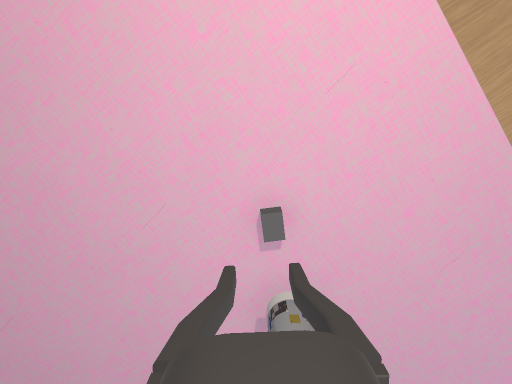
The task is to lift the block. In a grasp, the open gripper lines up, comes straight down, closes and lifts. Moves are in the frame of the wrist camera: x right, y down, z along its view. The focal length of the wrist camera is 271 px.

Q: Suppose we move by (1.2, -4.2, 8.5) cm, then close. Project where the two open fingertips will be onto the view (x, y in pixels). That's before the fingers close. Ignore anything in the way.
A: (254, 206) and (290, 205)

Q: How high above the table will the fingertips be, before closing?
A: 1.5 cm

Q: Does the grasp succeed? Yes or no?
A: No

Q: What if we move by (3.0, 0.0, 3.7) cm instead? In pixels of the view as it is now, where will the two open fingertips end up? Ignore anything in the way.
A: (276, 261) and (320, 259)

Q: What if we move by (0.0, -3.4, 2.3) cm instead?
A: (238, 221) and (285, 219)

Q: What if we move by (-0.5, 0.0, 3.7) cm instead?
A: (233, 261) and (277, 259)

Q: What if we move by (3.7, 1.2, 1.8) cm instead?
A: (287, 283) and (335, 281)
